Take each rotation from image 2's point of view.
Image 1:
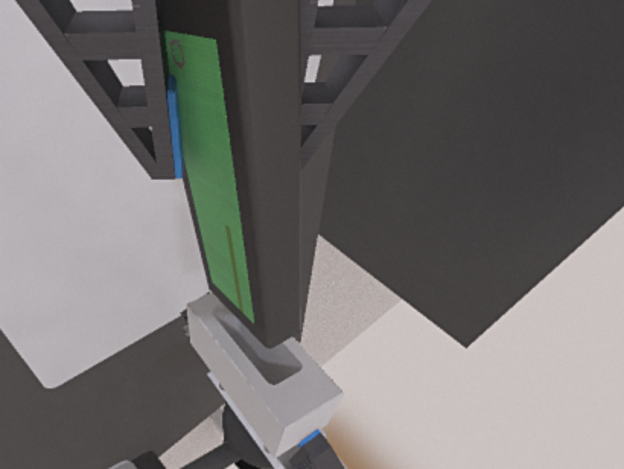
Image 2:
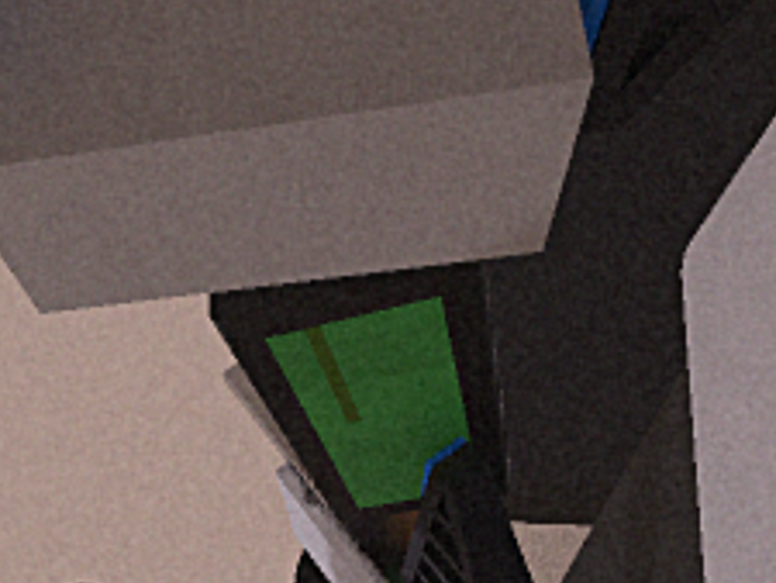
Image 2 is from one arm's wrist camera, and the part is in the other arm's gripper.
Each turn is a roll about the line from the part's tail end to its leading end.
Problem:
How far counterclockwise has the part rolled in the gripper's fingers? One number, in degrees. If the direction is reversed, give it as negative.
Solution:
-30
